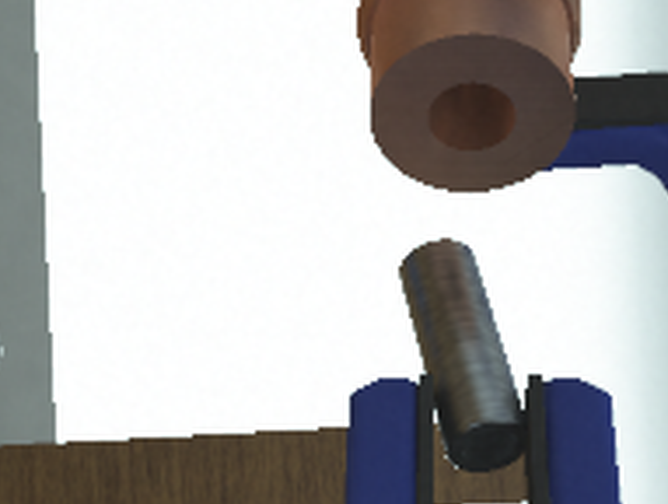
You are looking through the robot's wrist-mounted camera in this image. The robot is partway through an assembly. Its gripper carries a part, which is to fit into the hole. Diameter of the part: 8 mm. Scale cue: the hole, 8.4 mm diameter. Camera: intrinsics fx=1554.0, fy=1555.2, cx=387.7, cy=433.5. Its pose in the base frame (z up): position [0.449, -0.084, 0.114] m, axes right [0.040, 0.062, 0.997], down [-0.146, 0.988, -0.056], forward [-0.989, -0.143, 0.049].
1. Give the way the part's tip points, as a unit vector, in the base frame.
[-0.49, -0.86, -0.11]
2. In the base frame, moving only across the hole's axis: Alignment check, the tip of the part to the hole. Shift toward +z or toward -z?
+z
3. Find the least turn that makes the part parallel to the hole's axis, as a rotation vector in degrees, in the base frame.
[-10, 6, 1]
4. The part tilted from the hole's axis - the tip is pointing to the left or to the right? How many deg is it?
Left, 12°
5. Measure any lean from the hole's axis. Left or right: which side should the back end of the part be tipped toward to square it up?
Left
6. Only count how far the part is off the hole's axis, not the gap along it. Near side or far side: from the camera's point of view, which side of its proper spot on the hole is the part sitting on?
Far side
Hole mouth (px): [471, 117]
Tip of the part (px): [437, 267]
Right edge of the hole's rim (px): [516, 116]
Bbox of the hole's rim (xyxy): [428, 83, 515, 150]
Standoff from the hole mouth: 4.9 mm
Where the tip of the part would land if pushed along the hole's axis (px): [437, 232]
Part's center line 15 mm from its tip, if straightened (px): [437, 383]
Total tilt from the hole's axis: 12°
